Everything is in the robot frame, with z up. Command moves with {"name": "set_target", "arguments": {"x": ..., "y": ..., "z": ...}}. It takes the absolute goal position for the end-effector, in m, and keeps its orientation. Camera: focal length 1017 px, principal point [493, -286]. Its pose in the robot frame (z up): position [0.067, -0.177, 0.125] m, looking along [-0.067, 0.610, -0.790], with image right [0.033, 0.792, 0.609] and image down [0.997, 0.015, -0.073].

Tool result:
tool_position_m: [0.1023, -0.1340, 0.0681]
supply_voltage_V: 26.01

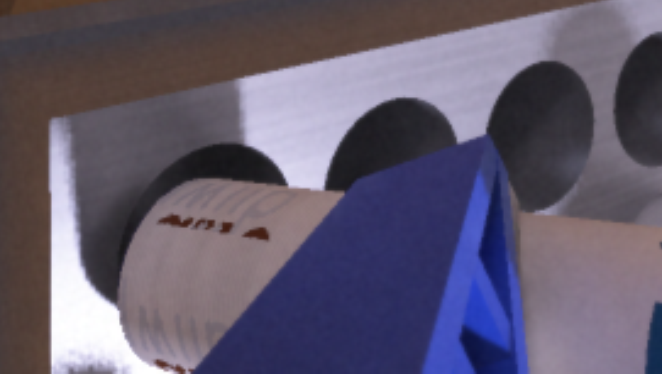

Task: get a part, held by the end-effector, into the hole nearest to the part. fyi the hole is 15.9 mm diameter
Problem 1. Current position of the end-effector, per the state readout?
[0.1023, -0.1340, 0.0681]
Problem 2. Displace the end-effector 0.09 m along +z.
{"name": "set_target", "arguments": {"x": 0.1023, "y": -0.1340, "z": 0.1581}}
